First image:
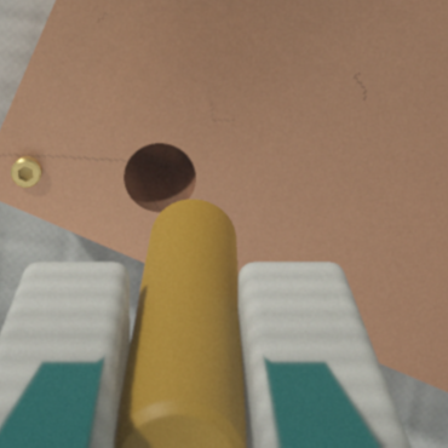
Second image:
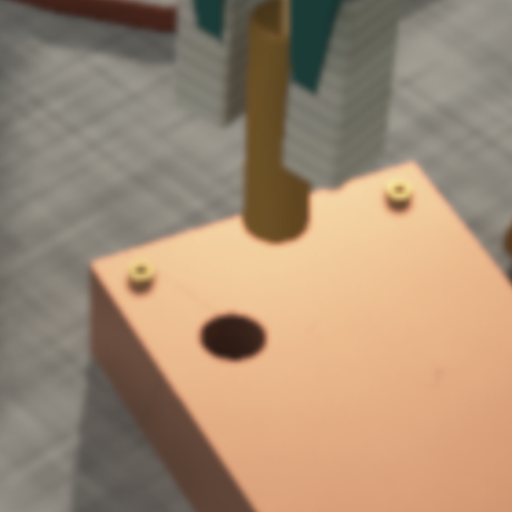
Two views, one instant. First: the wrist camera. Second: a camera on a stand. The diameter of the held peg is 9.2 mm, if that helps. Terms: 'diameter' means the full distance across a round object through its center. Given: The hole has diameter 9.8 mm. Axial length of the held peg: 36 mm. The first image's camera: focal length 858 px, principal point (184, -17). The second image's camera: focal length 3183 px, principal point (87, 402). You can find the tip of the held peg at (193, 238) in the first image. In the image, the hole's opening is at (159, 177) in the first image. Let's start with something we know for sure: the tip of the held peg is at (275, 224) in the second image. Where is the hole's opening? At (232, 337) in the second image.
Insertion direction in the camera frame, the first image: [0.02, -0.14, 0.99]
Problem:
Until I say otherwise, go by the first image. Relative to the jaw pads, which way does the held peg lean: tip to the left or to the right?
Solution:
Right
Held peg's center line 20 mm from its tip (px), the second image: (281, 110)
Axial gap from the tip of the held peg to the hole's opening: 22.9 mm
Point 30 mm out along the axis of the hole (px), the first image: (146, 289)
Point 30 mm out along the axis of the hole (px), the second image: (241, 178)
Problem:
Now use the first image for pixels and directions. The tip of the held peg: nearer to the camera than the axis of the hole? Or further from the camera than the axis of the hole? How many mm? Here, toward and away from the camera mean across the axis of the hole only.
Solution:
2.4 mm nearer
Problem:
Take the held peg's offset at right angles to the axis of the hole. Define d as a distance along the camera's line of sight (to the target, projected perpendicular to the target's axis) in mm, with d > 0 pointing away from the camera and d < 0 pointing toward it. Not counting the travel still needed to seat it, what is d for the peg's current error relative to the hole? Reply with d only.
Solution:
-2.4
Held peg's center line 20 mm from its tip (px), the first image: (186, 340)
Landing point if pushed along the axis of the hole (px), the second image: (267, 344)
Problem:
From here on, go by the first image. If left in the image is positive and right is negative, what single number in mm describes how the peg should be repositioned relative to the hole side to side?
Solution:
+4.5 mm
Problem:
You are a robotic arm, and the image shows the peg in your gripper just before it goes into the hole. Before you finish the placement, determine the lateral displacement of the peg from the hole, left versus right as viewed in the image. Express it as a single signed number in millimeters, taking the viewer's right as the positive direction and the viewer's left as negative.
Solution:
+4.5 mm
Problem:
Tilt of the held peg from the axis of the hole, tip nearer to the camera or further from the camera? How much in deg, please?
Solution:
0 degrees
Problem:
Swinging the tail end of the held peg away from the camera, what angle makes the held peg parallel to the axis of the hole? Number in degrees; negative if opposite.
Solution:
0
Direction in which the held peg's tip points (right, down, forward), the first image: [0.04, -0.14, 0.99]
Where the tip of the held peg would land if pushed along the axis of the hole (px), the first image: (194, 163)
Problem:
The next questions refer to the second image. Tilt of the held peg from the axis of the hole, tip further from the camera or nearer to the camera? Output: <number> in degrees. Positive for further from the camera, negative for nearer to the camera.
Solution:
-1
